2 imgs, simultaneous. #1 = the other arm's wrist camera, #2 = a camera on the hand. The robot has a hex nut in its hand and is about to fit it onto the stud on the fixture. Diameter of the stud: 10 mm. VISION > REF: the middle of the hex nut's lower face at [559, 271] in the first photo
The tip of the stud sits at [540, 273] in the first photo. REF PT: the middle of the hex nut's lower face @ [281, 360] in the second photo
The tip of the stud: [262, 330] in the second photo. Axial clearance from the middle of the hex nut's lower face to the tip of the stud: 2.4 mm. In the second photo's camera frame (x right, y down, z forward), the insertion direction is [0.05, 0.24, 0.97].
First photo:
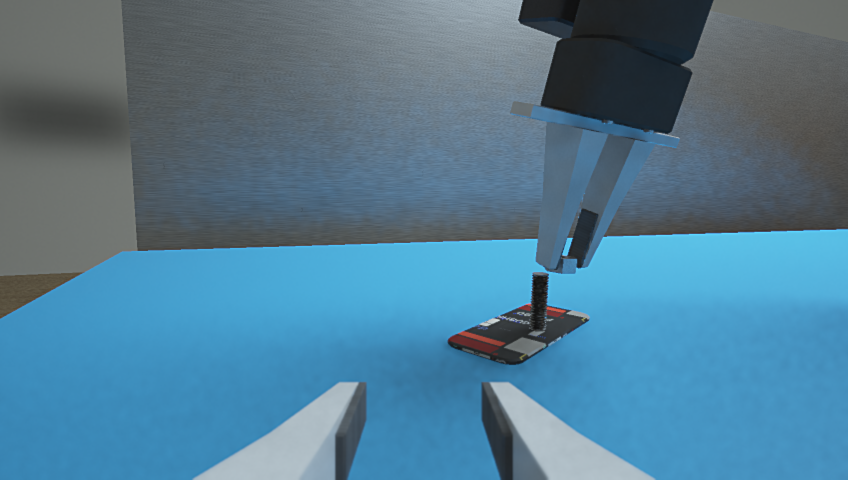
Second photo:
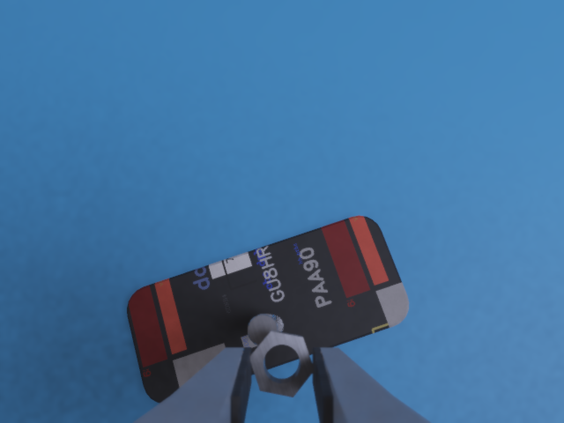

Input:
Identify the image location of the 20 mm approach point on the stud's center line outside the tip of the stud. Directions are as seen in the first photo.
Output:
[542, 239]
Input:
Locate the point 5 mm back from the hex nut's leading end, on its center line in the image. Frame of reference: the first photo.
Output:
[560, 262]
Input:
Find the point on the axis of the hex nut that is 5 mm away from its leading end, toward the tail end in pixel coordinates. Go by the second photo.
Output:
[281, 362]
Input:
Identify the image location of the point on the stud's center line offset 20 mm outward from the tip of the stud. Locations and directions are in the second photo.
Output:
[255, 332]
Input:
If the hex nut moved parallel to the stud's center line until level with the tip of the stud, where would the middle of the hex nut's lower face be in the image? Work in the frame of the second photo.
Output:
[282, 359]
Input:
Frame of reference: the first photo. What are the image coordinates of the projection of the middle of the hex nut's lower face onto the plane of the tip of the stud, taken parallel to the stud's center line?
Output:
[559, 275]
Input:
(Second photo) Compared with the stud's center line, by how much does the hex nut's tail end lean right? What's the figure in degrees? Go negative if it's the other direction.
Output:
3
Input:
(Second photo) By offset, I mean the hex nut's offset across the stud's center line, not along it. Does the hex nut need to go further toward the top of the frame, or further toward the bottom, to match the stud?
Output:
Further toward the top
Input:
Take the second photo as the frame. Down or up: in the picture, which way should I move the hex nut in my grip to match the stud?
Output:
up
